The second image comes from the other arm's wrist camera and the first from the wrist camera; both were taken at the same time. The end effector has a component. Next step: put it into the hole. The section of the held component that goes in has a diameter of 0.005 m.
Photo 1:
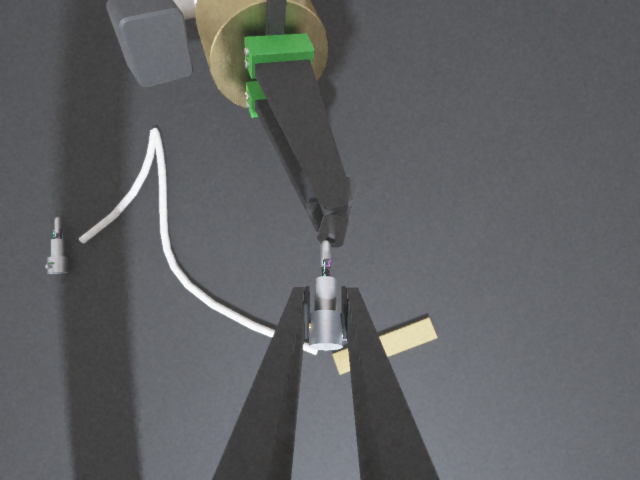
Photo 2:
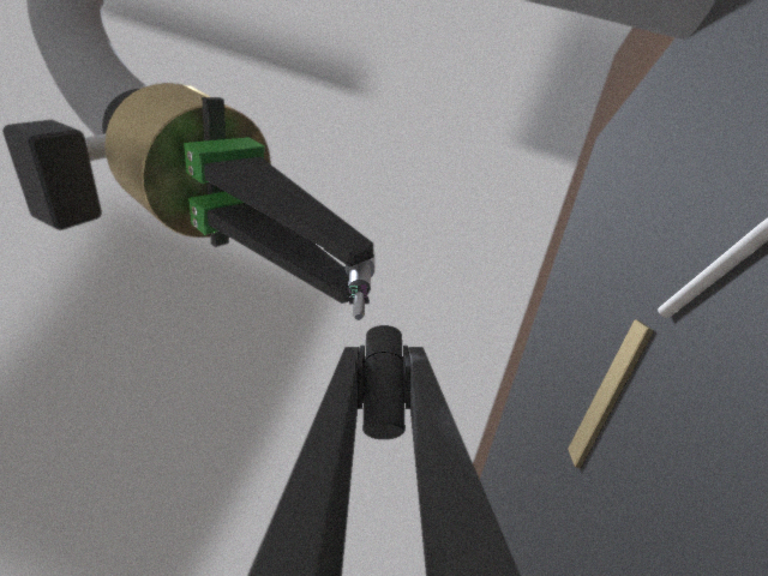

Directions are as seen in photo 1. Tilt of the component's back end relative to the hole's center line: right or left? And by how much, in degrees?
right, 14°
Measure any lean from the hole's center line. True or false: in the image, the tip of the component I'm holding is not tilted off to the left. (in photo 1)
False
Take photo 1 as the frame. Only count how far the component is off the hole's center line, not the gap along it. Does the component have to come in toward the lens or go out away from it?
out
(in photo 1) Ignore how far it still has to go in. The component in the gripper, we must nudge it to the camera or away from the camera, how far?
Away from the camera, 11 mm.
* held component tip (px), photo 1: [325, 241]
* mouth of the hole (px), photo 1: [330, 240]
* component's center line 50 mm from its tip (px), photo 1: [325, 343]
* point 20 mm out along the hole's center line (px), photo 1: [321, 273]
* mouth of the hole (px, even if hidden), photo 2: [383, 335]
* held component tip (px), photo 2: [358, 317]
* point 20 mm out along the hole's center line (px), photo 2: [383, 298]
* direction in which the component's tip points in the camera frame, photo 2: [0.03, 0.57, -0.82]
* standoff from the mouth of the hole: 7 mm
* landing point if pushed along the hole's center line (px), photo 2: [357, 331]
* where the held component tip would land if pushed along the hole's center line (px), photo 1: [328, 229]
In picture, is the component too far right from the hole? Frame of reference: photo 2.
No
